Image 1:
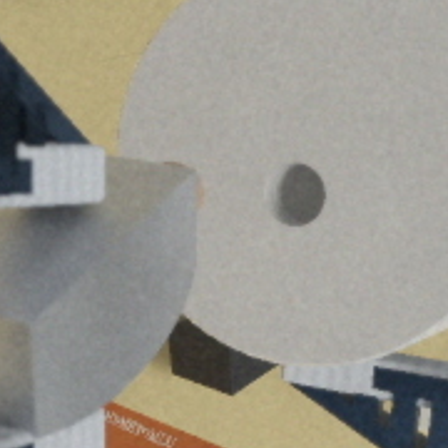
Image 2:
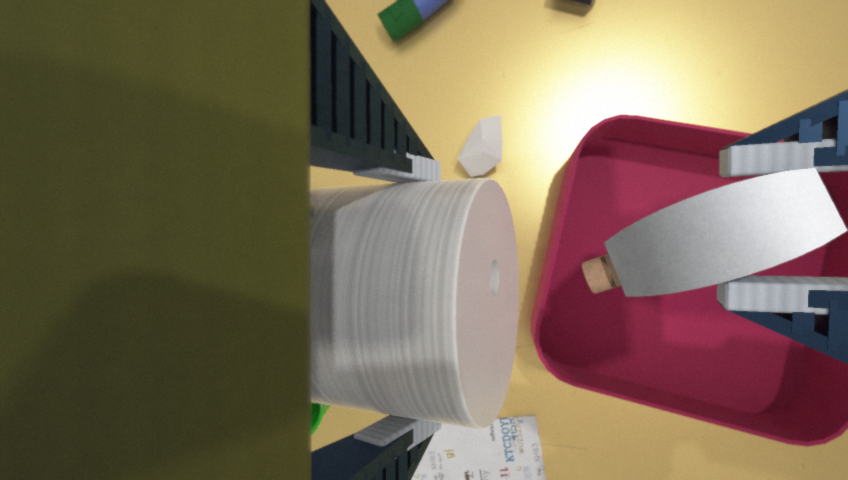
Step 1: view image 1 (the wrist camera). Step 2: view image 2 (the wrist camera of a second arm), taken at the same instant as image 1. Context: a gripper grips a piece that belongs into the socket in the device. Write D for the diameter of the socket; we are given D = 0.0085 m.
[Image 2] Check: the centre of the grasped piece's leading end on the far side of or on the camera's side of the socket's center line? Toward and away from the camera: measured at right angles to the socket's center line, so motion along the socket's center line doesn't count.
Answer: far side
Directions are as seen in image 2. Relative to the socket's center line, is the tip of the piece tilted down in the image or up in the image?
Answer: down
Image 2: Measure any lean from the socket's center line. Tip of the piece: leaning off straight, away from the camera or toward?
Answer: Away
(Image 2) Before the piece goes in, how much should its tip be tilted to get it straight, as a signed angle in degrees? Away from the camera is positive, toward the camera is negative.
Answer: -6°
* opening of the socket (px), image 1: [294, 194]
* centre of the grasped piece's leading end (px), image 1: [176, 189]
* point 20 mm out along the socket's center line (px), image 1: [232, 197]
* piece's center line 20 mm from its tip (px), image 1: [102, 258]
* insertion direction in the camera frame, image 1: [0.55, 0.00, 0.83]
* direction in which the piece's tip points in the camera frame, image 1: [0.50, -0.36, 0.79]
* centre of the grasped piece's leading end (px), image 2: [588, 278]
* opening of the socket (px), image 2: [494, 277]
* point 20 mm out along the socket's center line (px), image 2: [587, 280]
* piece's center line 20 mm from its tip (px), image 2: [683, 247]
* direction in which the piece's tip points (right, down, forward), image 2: [-0.83, 0.36, 0.43]
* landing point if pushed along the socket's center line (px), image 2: [502, 275]
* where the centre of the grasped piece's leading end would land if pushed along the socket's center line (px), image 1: [241, 186]
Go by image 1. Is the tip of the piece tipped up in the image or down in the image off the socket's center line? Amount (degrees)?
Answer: 21° up
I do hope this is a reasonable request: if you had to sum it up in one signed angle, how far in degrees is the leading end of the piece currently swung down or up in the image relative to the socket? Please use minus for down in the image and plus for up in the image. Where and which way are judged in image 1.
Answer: +21°
